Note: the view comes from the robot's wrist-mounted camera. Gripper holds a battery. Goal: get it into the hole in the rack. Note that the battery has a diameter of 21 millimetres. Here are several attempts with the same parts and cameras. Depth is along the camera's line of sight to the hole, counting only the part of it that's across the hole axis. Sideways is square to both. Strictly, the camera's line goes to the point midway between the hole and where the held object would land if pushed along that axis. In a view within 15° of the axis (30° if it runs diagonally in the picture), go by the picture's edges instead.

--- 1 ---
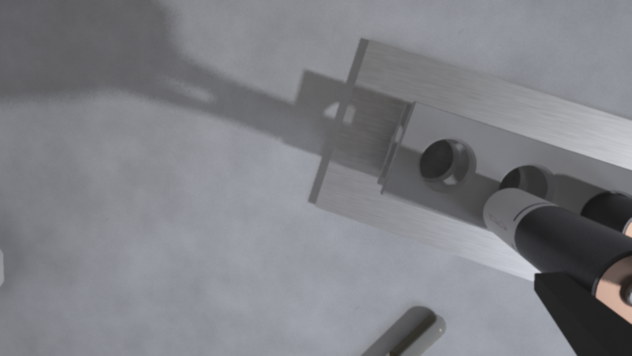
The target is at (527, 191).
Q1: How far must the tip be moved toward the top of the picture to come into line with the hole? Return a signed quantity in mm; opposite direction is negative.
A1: 11.1

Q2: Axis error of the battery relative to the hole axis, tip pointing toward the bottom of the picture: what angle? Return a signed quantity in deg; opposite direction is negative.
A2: 0

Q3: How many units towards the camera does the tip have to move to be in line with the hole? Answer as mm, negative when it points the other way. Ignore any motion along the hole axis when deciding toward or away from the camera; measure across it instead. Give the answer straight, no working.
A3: -4.3

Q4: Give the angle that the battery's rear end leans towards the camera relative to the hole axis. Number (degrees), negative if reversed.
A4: 0

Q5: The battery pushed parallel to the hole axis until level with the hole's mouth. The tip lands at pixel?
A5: (504, 209)

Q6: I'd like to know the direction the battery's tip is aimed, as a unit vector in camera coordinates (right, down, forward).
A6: [0.11, -0.16, 0.98]

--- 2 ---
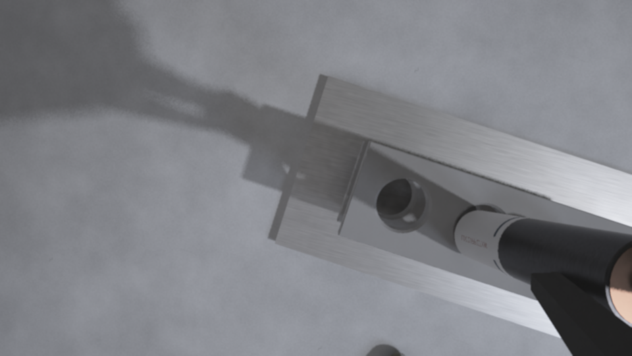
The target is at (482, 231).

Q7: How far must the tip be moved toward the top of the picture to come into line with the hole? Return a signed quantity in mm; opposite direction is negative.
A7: 2.4

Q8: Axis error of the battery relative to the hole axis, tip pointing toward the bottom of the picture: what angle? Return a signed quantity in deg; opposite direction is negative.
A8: 9

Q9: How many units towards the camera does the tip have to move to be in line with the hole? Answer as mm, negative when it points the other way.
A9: -1.6

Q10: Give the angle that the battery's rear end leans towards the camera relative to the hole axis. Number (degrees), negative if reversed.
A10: -3

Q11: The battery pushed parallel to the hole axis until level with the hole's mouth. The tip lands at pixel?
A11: (475, 233)

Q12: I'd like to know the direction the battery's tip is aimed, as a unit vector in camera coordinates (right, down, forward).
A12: [-0.09, 0.00, 1.00]

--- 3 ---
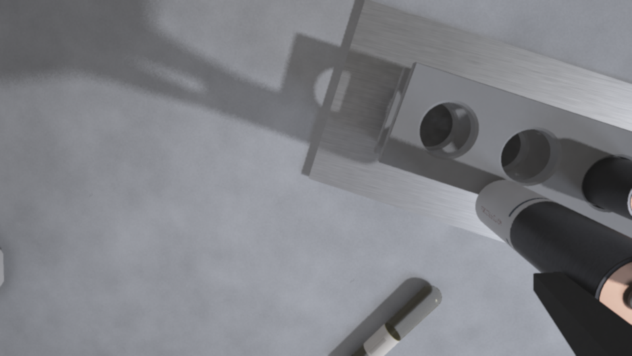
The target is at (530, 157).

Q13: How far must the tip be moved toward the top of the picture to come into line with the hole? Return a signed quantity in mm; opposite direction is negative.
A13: 22.2

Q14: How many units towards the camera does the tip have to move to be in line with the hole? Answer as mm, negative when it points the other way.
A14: -1.6

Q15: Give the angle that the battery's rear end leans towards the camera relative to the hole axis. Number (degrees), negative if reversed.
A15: -2

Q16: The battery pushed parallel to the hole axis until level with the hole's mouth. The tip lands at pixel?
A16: (497, 202)

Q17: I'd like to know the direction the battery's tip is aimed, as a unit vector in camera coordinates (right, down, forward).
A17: [0.05, -0.22, 0.97]

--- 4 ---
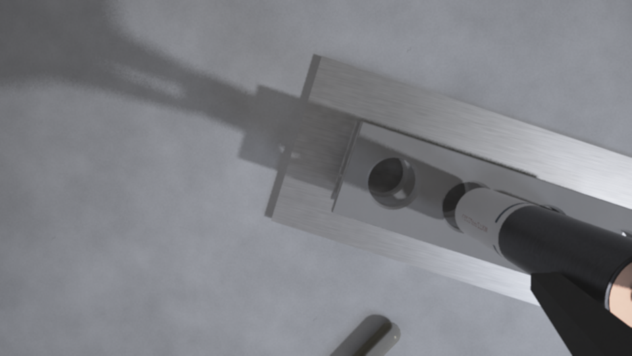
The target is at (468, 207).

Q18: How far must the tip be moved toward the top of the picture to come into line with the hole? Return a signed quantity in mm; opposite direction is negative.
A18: -0.4

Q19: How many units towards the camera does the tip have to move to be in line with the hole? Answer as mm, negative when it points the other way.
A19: -0.3

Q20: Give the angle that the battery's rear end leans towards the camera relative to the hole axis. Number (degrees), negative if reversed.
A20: -6

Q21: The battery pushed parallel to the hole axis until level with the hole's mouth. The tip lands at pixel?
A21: (468, 206)

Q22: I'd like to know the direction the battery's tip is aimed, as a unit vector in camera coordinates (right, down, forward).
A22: [-0.09, -0.17, 0.98]

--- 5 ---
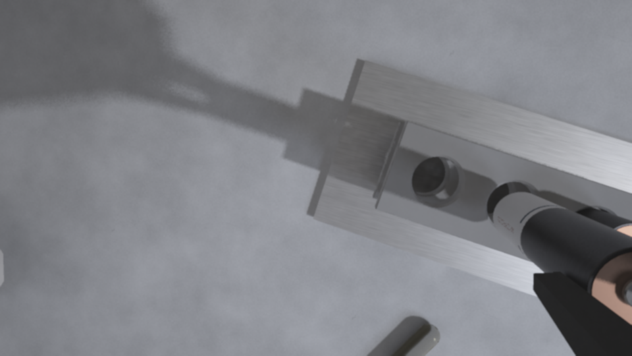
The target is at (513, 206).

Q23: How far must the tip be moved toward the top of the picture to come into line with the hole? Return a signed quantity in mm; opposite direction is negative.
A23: 2.6

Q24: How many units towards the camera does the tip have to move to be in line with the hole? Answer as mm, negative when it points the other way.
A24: -1.5

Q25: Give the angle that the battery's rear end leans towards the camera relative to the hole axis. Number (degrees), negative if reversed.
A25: 3

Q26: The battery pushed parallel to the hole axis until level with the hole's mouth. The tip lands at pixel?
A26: (507, 210)

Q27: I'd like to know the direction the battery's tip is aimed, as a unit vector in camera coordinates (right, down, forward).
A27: [0.18, -0.13, 0.97]

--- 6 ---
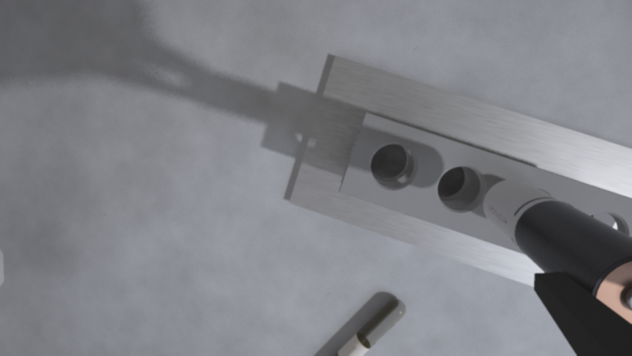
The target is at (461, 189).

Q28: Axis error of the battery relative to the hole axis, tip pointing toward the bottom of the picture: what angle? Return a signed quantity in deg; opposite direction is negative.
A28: -3

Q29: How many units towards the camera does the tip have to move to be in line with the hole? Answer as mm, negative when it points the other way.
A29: 9.4

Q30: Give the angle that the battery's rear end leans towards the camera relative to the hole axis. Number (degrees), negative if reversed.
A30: -2

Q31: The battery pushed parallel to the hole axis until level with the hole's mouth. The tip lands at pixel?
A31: (484, 189)

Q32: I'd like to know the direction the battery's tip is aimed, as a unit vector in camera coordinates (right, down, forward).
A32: [0.11, -0.23, 0.97]

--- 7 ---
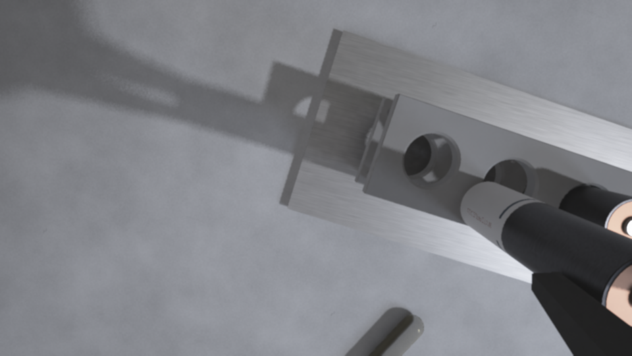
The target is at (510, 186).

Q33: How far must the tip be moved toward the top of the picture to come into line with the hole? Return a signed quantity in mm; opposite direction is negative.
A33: 11.4

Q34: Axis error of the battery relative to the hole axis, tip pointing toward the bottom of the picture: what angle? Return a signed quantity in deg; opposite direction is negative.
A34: -2

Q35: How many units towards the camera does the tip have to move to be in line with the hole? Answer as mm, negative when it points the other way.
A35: -7.6

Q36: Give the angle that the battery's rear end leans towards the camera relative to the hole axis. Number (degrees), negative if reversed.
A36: -3

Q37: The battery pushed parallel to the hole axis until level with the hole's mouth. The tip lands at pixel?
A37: (482, 204)

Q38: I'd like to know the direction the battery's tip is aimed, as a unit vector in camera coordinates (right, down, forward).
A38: [-0.05, -0.21, 0.98]

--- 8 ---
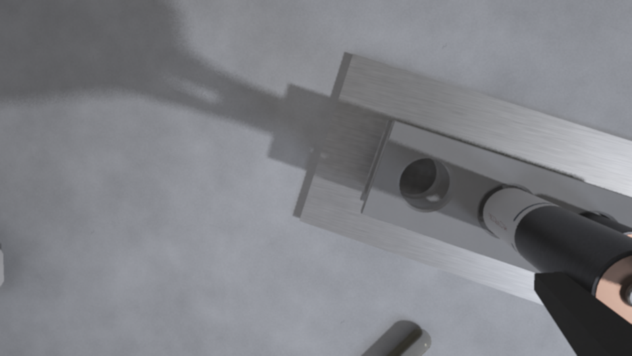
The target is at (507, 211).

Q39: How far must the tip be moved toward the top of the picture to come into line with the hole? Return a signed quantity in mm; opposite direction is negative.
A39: 0.0

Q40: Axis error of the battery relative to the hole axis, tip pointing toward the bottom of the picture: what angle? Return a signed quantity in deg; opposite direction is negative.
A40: 0

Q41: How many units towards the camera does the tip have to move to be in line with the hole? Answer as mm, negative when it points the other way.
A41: 0.0

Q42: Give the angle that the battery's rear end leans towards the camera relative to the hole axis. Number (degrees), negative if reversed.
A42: 0

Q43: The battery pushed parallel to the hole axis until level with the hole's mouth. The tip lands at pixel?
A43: (507, 211)

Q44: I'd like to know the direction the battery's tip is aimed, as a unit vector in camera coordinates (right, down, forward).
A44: [0.11, -0.16, 0.98]
